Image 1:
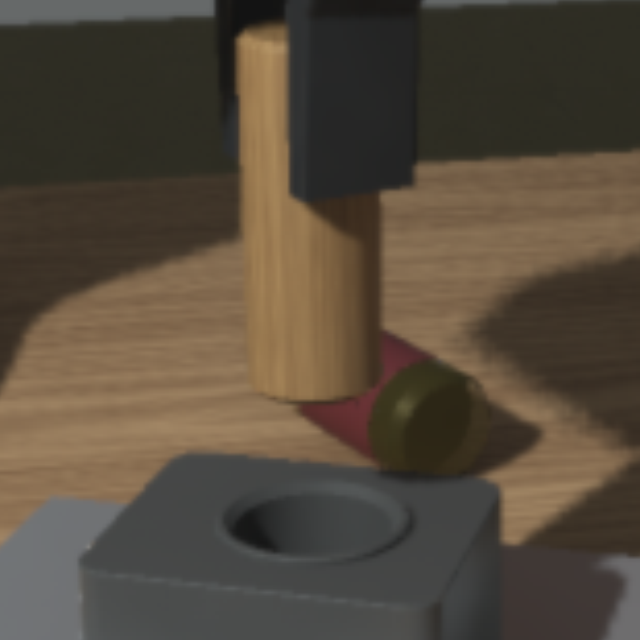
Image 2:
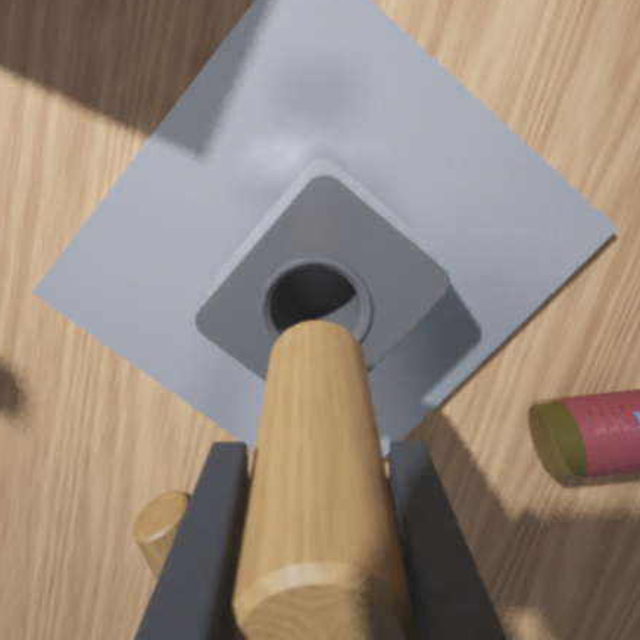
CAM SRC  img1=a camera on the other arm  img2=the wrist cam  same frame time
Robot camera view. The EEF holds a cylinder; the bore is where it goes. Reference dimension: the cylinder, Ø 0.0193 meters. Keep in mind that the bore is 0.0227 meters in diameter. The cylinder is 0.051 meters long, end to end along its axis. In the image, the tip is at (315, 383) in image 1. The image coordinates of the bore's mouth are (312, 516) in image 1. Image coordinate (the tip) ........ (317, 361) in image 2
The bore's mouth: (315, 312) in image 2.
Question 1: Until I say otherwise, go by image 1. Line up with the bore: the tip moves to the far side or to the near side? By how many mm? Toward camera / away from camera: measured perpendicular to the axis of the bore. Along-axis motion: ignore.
1 mm to the near side
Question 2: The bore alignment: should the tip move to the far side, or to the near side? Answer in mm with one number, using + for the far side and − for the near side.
-1
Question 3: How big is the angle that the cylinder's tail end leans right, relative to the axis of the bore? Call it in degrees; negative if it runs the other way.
0
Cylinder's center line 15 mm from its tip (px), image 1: (313, 282)
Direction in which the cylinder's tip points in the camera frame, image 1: [0.00, 0.96, 0.27]
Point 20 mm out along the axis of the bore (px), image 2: (315, 356)
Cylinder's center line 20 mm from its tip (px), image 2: (317, 429)
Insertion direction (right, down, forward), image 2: [0.00, -0.22, 0.98]
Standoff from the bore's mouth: 20 mm
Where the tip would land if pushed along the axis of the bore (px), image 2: (316, 315)
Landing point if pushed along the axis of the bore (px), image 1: (317, 513)
